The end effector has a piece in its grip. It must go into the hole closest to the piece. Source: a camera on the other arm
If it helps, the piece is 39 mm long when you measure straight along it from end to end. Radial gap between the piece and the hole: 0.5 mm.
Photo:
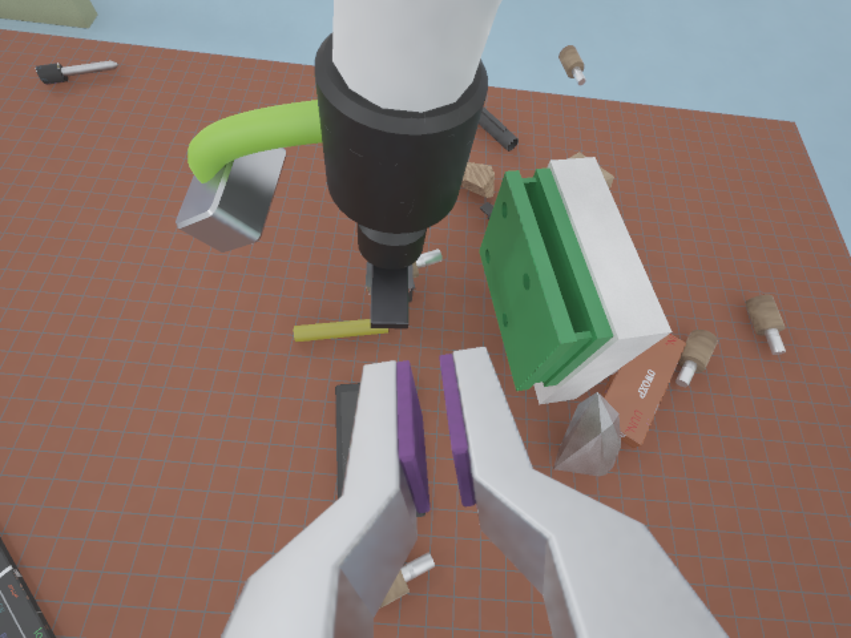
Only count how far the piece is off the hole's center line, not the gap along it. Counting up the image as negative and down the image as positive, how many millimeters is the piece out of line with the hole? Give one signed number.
-4 mm

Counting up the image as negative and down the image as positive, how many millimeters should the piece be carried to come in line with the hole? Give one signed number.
+4 mm

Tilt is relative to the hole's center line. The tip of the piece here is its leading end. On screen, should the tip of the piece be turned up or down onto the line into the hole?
down
